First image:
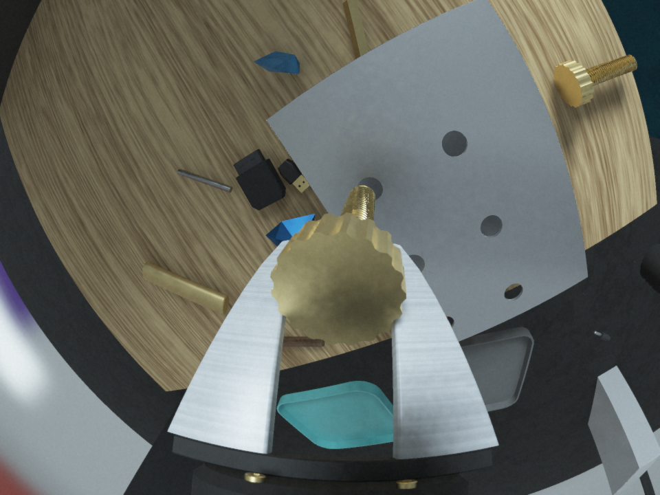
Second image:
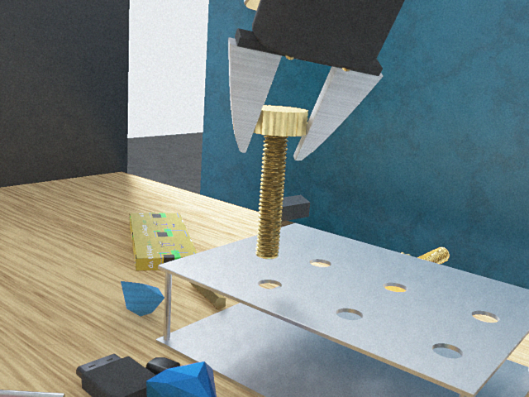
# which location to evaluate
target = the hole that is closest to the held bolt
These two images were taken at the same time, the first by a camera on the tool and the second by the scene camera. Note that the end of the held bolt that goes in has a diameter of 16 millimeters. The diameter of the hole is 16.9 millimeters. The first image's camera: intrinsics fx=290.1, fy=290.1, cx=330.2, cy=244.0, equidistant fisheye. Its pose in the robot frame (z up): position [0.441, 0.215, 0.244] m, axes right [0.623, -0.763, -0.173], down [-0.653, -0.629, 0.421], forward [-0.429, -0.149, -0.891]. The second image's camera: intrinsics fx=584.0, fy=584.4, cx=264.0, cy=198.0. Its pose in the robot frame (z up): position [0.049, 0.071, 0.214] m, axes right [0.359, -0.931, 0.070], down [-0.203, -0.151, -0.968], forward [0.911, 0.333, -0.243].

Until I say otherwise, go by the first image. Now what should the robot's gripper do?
Shift the held bolt 3 mm to the right. Then slide it straight in.
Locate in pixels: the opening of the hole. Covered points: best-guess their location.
(369, 189)
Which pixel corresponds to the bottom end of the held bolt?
(362, 197)
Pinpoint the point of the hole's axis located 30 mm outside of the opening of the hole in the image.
(367, 203)
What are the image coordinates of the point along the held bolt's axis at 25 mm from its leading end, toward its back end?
(358, 211)
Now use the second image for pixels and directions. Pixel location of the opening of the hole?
(269, 284)
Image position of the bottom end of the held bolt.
(267, 255)
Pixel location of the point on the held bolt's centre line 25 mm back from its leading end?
(269, 219)
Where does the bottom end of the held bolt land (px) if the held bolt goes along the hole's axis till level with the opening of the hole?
(264, 284)
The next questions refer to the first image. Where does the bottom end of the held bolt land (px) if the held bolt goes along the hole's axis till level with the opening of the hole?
(364, 189)
